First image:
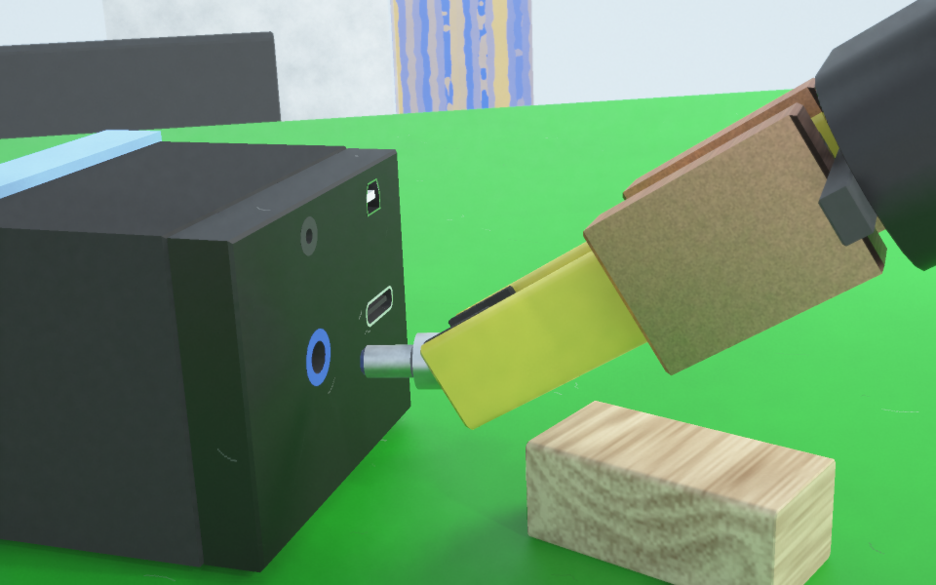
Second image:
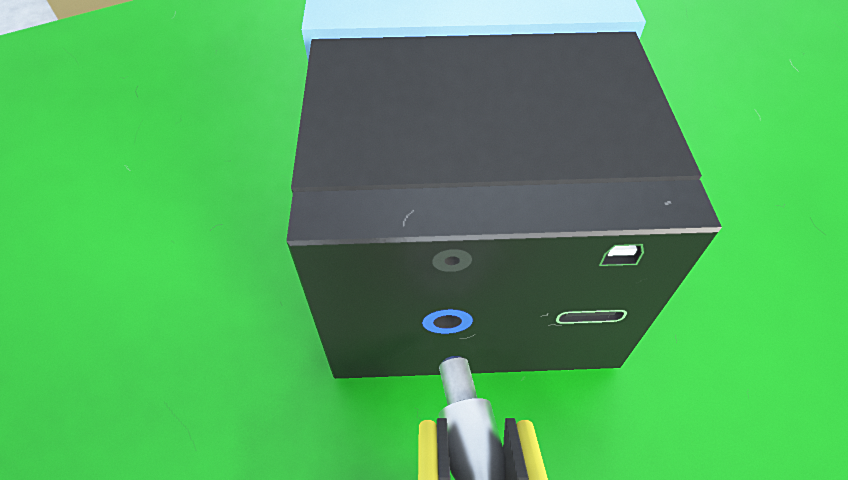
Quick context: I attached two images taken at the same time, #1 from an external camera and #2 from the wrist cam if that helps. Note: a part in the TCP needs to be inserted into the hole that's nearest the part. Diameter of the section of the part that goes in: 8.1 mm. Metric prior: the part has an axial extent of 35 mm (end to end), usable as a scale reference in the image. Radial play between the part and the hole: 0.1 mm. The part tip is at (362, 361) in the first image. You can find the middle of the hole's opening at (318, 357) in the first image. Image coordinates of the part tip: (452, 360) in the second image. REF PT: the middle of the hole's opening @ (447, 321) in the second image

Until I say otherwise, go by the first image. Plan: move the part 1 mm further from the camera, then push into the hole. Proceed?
Not yet. That move goes the wrong way. Swing the part's back end 4.8 degrees toward the bottom of the picture and 7.6 degrees nearer to the camera, pivoting on its tip. Shift the part 1 mm nearer to the camera. Then guide it straight in.
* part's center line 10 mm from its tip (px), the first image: (402, 361)
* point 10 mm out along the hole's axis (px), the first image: (355, 360)
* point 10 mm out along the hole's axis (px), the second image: (449, 354)
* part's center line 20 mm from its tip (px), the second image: (470, 432)
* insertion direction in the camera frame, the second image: [-0.04, -0.81, 0.59]
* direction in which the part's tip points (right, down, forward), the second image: [-0.19, -0.78, 0.60]
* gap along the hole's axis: 12 mm
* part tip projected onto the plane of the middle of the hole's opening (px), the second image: (449, 322)
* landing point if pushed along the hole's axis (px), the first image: (319, 357)

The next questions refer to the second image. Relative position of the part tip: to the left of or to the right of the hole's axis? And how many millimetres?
1 mm right
